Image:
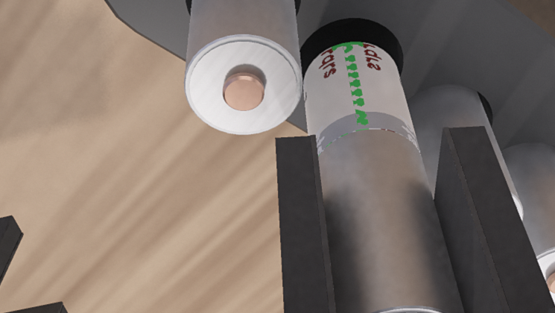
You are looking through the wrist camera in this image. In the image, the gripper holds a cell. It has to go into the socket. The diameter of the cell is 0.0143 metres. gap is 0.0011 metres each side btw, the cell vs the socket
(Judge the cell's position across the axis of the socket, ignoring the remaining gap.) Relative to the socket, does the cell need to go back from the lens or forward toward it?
Forward toward the lens, 1 mm.
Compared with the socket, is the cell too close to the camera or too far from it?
Too far
